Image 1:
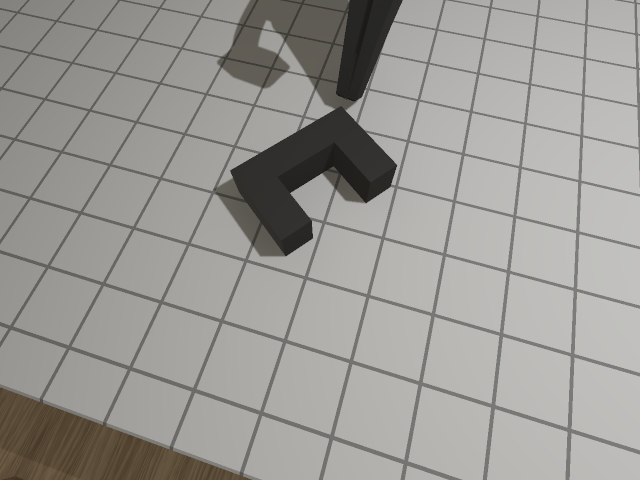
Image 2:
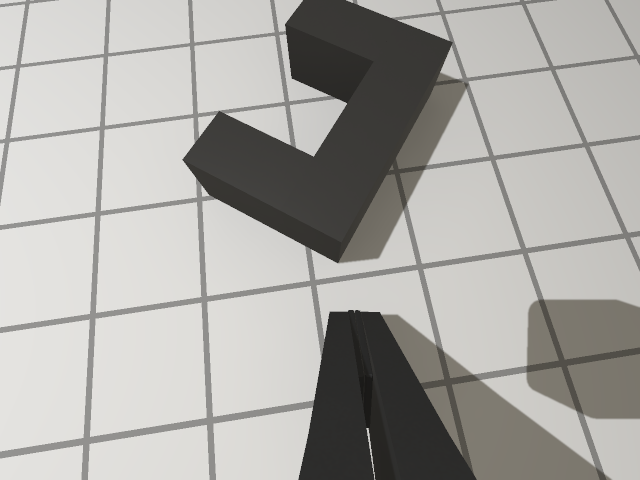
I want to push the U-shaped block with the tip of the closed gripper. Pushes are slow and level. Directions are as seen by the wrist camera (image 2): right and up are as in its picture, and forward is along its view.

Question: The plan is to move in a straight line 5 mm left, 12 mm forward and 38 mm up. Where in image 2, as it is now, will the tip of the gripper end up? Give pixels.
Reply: (336, 222)

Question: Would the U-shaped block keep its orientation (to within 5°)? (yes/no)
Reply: yes

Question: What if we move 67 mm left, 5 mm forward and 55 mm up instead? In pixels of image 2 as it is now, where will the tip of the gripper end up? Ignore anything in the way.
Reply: (164, 174)

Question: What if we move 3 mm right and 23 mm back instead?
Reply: (372, 354)

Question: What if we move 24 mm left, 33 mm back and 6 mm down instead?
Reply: (269, 394)

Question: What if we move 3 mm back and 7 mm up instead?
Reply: (354, 312)

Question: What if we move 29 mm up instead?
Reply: (353, 248)
